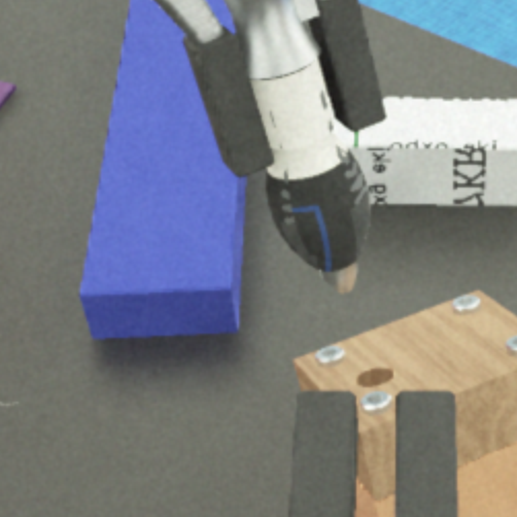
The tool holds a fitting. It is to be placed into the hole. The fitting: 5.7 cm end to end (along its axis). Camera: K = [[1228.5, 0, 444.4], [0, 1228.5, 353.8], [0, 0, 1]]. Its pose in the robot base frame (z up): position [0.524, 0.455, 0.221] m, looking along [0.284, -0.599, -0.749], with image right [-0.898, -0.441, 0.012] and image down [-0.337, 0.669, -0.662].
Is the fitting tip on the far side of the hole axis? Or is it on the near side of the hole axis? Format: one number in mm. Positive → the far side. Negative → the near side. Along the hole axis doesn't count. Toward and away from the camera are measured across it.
1.7
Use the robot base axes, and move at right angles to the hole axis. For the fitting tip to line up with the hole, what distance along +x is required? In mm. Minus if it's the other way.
-2.2
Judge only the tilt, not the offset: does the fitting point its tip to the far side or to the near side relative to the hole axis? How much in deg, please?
Far side, 6°
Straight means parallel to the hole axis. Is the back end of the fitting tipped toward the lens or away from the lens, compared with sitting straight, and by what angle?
Toward the lens, 6°
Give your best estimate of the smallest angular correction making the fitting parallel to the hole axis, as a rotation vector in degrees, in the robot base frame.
[6, 2, -2]
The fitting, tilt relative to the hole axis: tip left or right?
Right
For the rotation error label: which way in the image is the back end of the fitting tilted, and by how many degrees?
Left, 3°
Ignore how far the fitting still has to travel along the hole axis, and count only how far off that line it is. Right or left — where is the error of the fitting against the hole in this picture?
Left
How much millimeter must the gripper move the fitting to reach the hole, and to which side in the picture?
1.6 mm to the right
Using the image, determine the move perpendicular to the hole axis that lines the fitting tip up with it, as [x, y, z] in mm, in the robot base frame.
[-2.2, 0.3, 0.8]
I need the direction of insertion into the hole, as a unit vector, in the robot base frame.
[-0.31, 0.22, -0.93]
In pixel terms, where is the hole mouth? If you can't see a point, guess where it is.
(374, 376)
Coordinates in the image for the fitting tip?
(344, 288)
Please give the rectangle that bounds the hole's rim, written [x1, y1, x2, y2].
[355, 366, 393, 386]
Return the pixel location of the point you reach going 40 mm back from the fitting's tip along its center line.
(281, 71)
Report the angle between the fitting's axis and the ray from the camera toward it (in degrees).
59°
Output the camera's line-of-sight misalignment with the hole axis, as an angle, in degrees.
61°
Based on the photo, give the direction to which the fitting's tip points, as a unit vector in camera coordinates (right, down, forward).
[0.19, 0.80, 0.57]
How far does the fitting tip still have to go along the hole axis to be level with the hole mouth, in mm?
17.0 mm
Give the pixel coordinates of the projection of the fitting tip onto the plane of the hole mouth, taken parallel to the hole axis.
(364, 373)
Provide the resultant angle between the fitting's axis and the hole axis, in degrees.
7°
